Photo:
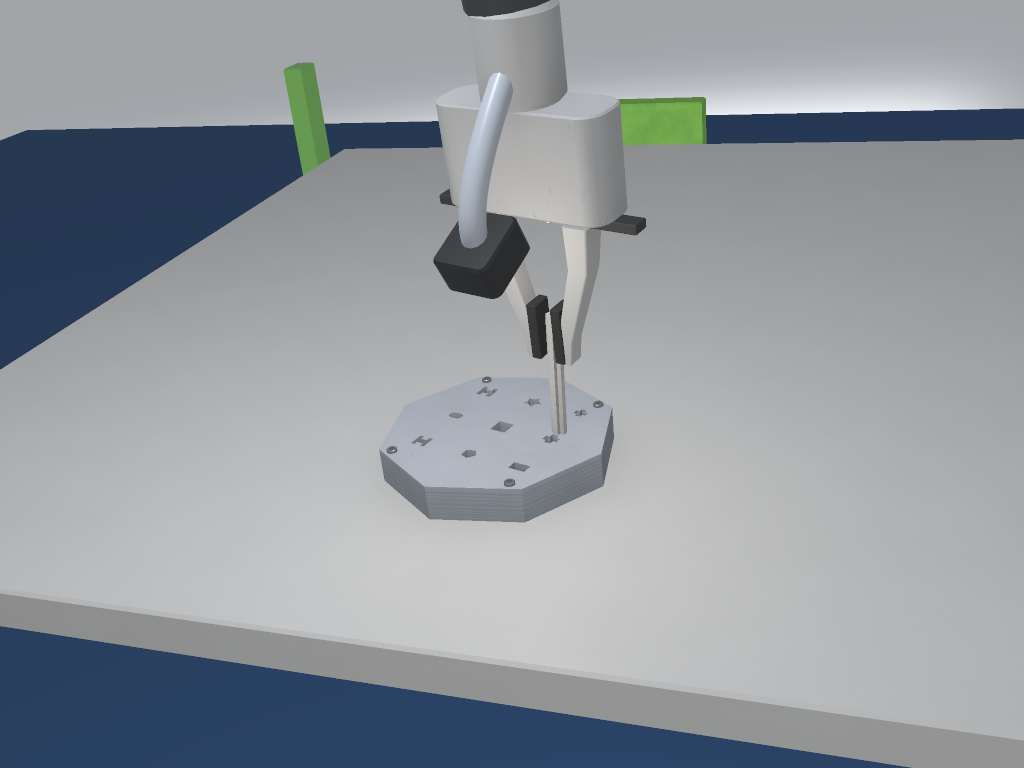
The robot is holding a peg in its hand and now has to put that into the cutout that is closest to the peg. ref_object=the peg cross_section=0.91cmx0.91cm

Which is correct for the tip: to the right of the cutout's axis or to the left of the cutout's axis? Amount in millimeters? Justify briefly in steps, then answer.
Tip at (559, 432), cutout at (551, 438)
Gap along the axis ≈ 9.9 mm
Pushed straight in, it lands at (560, 445)
Its miss has a component of 8.8 px to the right
Scale that way ≈ 1.59 px/mm
Offset = 8.8 / 1.59 = 5.5 mm
Answer: Right, 5.5 mm

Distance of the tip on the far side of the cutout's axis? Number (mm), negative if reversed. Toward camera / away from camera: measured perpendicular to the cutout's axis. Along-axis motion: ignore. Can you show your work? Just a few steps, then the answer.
Tip at (559, 432), cutout at (551, 438)
Gap along the axis ≈ 9.9 mm
Pushed straight in, it lands at (560, 445)
Its miss has a component of 7.7 px nearer to the camera
Scale that way ≈ 0.8 px/mm
Offset = 7.7 / 0.8 = 9.6 mm
Answer: -9.6

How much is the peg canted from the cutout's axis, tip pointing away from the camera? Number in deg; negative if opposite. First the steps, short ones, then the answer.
Tip at (559, 432)
30 mm back along its center line: (557, 387)
If it were straight, that would be at (555, 389)
The difference has a component of 2.2 px further from the camera
At about 0.75 px/mm, that's 2.2 / 0.75 = 2.9 mm
Its back end leans asin(2.9 / 30) = 6° that way, so its tip points nearer to the camera
Answer: -6

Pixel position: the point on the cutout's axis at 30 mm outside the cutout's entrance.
(547, 397)

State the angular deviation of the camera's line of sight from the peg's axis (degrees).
66 degrees

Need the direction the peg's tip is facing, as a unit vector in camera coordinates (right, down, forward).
[0.07, 0.93, 0.37]
